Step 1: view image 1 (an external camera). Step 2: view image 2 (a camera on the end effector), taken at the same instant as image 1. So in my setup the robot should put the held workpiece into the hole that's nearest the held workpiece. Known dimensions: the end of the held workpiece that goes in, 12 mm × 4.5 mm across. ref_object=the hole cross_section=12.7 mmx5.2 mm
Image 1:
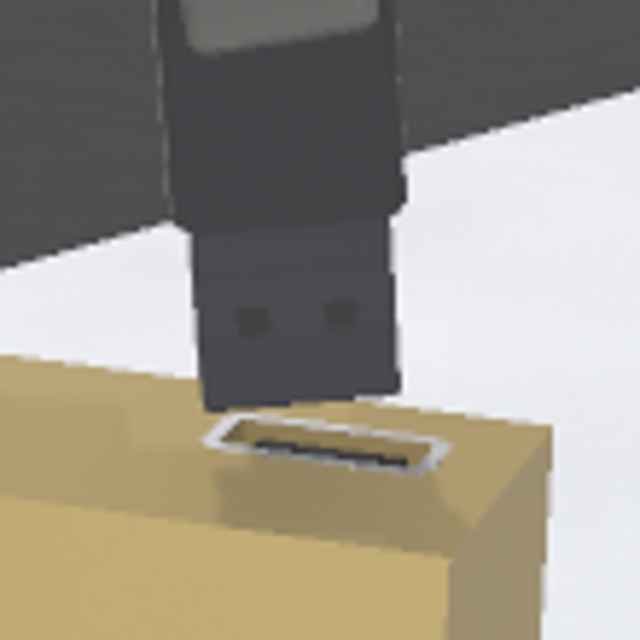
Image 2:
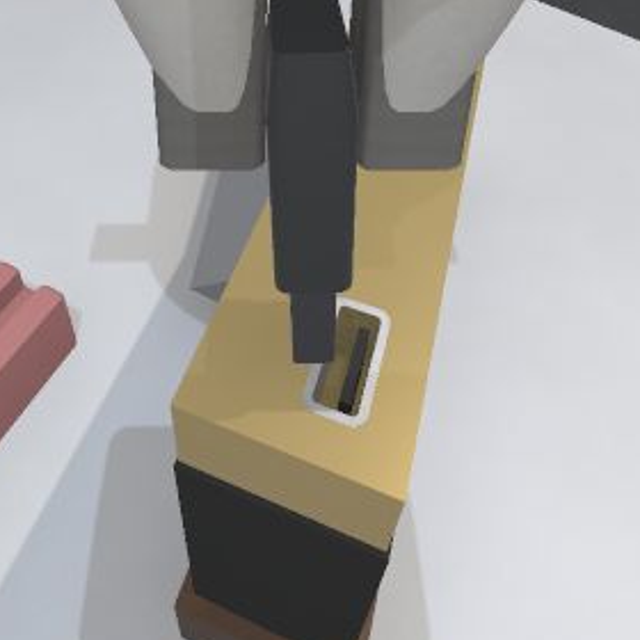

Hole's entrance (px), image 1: [326, 443]
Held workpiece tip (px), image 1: [300, 392]
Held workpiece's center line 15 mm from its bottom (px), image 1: [284, 159]
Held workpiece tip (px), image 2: [310, 317]
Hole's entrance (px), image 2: [348, 357]
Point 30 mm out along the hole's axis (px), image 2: [379, 183]
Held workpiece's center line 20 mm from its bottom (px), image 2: [308, 185]
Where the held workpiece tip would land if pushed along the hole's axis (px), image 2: [307, 339]
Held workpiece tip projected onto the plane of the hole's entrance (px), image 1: [296, 467]
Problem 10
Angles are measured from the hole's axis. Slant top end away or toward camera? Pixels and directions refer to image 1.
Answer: away
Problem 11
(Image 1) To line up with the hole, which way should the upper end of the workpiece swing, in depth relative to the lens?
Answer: Away from the lens
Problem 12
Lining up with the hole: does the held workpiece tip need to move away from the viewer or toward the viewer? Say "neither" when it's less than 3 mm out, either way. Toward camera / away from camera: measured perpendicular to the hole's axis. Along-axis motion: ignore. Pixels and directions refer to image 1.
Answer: Away
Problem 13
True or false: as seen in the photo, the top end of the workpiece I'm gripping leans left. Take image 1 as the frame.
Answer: True
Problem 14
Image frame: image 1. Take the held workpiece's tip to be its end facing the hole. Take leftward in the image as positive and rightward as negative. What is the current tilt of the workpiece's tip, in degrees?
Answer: -6°
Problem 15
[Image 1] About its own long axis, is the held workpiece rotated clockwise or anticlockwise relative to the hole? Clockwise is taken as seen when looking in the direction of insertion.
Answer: Anticlockwise
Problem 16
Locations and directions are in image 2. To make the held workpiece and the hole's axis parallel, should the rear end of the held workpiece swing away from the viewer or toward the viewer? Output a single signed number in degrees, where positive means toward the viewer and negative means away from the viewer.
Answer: 6
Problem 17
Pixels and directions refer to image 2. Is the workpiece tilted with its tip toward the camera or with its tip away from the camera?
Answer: It's tilted 6° with its tip toward the camera.
